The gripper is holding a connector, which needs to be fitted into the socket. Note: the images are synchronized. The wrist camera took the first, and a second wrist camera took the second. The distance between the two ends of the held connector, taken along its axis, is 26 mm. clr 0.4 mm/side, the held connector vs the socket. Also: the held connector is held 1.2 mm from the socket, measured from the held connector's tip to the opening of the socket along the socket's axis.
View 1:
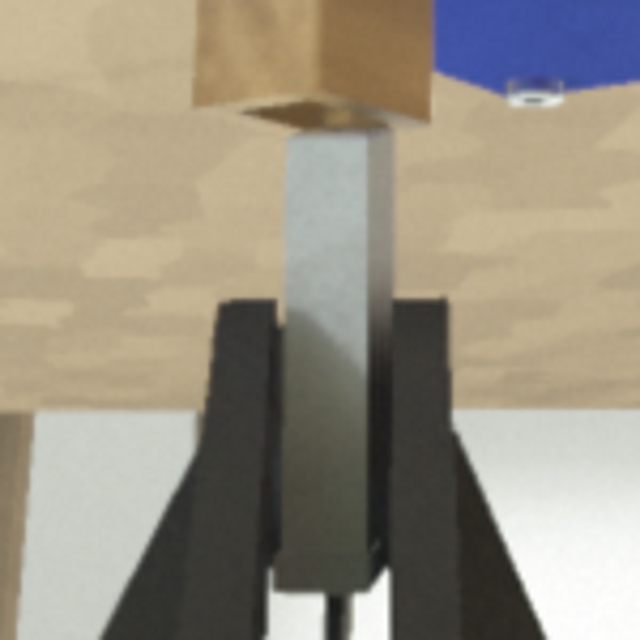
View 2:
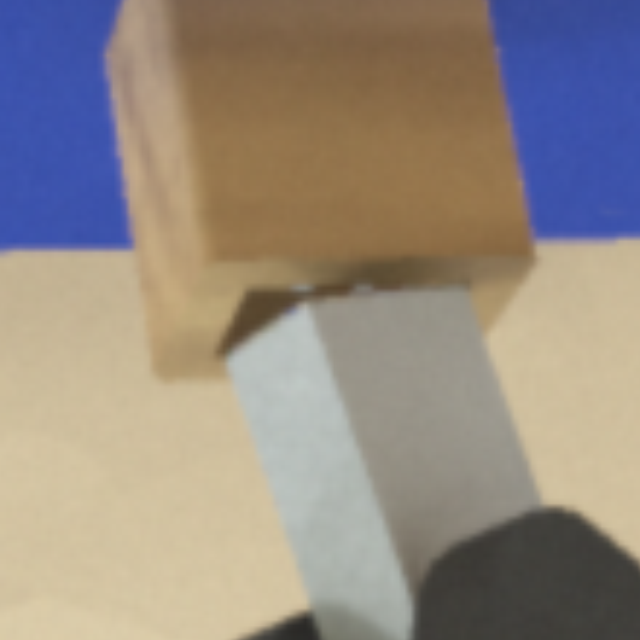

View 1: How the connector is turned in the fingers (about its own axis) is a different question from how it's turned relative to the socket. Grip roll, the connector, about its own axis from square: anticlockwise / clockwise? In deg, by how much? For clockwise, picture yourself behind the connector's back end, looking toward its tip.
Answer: Anticlockwise, 12.0°
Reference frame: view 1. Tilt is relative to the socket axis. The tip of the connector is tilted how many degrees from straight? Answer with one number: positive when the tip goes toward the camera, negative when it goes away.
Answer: +14.9°
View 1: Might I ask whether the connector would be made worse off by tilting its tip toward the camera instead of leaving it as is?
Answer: Yes
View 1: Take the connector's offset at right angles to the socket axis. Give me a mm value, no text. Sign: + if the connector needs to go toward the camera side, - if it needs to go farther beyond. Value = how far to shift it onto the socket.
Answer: -2
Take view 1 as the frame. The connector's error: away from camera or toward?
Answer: Toward the camera.
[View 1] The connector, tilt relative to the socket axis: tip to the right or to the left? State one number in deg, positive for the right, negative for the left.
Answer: -1.3
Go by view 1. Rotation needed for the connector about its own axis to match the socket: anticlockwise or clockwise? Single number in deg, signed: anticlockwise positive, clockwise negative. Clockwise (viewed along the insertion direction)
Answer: 21.8
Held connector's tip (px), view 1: (341, 129)
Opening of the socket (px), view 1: (314, 117)
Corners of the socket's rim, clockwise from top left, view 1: (234, 111), (310, 100), (391, 124), (317, 134)
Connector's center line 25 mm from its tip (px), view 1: (340, 560)
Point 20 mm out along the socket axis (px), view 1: (303, 461)
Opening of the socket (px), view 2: (341, 320)
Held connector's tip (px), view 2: (343, 316)
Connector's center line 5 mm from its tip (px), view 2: (388, 443)
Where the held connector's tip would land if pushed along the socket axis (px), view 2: (338, 287)
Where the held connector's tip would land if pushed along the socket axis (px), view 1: (342, 110)
